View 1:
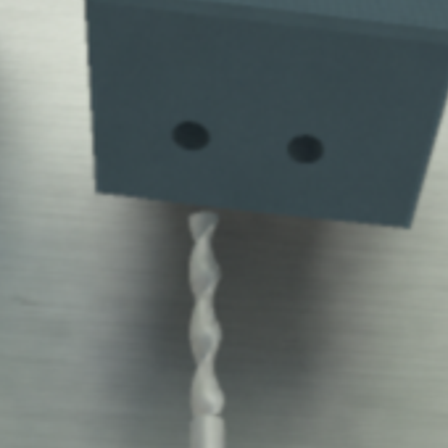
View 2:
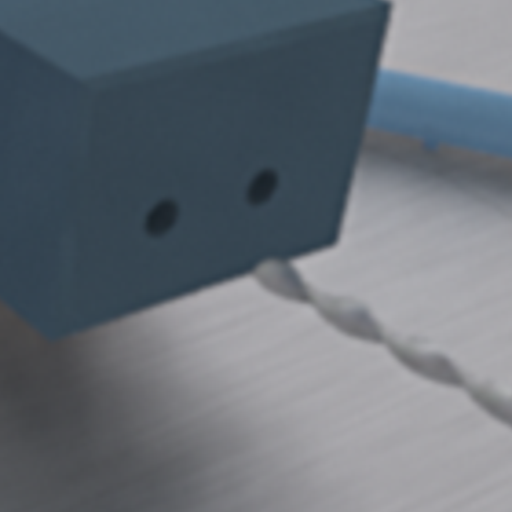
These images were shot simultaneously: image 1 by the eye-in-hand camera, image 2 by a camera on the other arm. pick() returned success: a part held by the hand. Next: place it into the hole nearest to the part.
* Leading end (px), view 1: (203, 217)
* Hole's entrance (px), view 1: (190, 136)
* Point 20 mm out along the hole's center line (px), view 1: (173, 260)
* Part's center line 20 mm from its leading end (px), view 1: (206, 353)
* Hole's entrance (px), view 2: (162, 218)
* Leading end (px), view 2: (264, 268)
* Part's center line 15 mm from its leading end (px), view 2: (384, 335)
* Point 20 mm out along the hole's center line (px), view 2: (294, 308)
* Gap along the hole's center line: 12.8 mm
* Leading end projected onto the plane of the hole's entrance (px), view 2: (181, 214)
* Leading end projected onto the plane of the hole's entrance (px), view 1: (213, 140)
